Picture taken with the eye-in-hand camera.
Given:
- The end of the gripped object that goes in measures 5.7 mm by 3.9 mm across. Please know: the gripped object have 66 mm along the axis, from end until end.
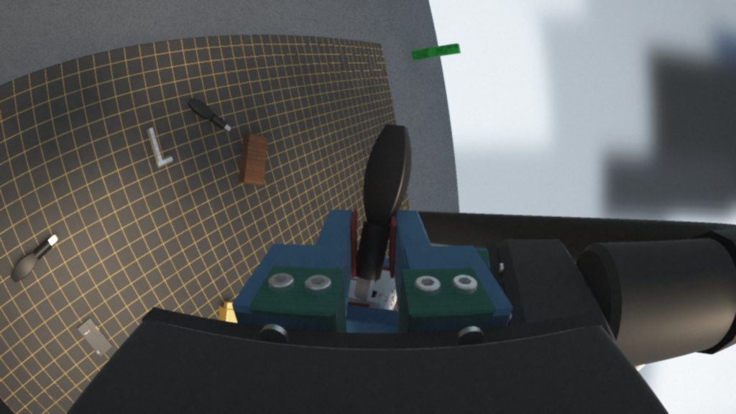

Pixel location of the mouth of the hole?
[368, 292]
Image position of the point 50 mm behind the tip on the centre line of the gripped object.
[388, 168]
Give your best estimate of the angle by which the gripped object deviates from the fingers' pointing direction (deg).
104°
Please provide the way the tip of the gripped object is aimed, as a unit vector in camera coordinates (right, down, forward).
[-0.19, 0.98, 0.08]
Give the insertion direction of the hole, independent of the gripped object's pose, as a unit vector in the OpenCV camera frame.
[0.00, 0.94, 0.34]
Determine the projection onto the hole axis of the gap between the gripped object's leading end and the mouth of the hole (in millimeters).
2.6 mm
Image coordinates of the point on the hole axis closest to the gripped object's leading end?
[368, 287]
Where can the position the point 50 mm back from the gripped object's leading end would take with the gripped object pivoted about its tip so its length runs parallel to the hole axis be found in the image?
[360, 168]
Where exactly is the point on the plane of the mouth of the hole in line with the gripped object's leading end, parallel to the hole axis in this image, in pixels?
[362, 303]
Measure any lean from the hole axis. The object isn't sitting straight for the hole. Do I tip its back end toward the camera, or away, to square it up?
Toward
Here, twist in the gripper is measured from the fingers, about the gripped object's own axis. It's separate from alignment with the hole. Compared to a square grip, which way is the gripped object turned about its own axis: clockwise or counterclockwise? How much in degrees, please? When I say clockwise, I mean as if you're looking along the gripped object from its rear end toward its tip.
Can't tell exactly from this view: somewhere between 41° clockwise and 12° clockwise. I'd look again from closer, or from another side.
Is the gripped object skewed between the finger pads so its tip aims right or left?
Left
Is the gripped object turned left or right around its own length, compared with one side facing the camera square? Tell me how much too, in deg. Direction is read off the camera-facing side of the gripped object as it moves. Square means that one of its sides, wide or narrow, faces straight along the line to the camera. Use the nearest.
Unclear from this view: probably between 48° left and 19° left. A closer look or another angle would help.
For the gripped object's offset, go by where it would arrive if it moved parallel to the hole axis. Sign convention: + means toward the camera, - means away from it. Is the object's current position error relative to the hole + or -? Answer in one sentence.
The error is +.
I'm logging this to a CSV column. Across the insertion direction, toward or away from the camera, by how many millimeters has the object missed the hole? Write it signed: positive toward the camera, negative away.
6.9
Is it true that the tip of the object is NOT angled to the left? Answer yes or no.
no
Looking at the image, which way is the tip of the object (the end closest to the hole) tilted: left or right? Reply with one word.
left
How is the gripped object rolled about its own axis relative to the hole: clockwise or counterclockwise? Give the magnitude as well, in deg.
Unclear from this view: probably between 26° clockwise and 2° counterclockwise. A closer look or another angle would help.
